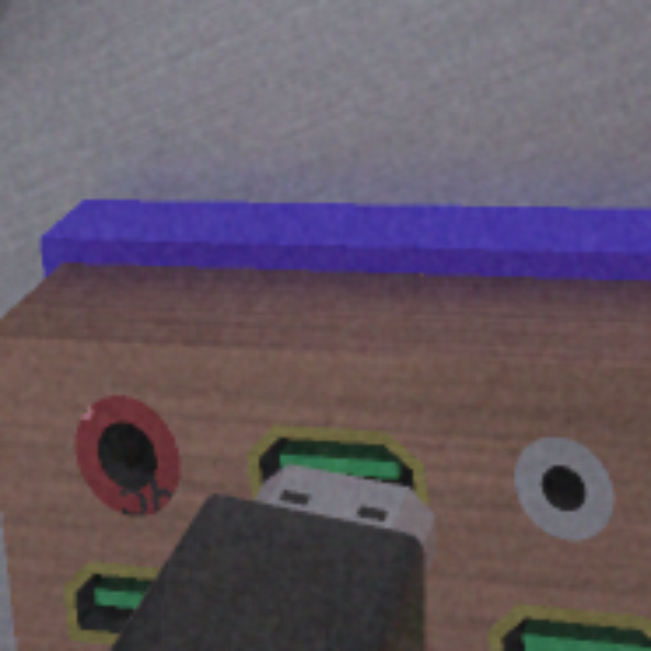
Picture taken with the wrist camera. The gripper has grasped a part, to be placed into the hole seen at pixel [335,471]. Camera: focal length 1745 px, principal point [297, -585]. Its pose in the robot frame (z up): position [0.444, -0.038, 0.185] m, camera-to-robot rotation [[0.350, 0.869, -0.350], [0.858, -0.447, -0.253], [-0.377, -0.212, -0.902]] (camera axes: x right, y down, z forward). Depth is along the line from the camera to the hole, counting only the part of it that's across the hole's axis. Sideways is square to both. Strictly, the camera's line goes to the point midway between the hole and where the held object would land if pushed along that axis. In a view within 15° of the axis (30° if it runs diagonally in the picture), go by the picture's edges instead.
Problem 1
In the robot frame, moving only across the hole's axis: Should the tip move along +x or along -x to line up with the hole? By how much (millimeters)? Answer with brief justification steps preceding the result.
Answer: Move right ≈ -2.3 mm, along [0.82, 0.56, -0.12]
Move to the far side ≈ 11.1 mm, along [0.54, -0.83, -0.15]
x: -2.3 × 0.82 + 11.1 × 0.54 = 4.1 mm
=> +x, 4.1 mm
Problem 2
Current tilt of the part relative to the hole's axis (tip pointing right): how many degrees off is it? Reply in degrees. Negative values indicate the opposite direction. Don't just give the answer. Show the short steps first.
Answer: Tip at [349, 502]
10 mm back along its center line: [309, 582]
If it were straight, that would be at [304, 579]
The difference has a component of 6.1 px right
At about 14.7 px/mm, that's 6.1 / 14.7 = 0.4 mm
Its rear end leans asin(0.4 / 10) = 2° that way, so its tip points left
=> -2
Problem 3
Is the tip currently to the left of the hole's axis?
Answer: no
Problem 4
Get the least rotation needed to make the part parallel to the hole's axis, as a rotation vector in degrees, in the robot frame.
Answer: [2, -2, 0]
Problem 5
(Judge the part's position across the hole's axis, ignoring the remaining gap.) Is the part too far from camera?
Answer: No
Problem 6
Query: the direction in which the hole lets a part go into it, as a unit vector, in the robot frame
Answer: [-0.18, 0.06, -0.98]
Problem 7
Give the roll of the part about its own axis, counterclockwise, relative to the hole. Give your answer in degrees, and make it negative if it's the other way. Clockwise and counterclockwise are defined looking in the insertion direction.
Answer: -8
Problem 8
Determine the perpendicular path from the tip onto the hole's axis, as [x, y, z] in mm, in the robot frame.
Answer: [4.1, -10.5, -1.4]
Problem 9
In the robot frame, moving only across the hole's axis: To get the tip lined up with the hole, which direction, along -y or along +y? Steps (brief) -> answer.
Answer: Move right ≈ -2.3 mm, along [0.82, 0.56, -0.12]
Move to the far side ≈ 11.1 mm, along [0.54, -0.83, -0.15]
y: -2.3 × 0.56 + 11.1 × -0.83 = -10.5 mm
=> -y
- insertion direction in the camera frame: [0.36, 0.02, 0.93]
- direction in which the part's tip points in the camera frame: [0.32, 0.00, 0.95]
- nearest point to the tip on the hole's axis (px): [261, 590]
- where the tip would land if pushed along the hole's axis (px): [415, 390]
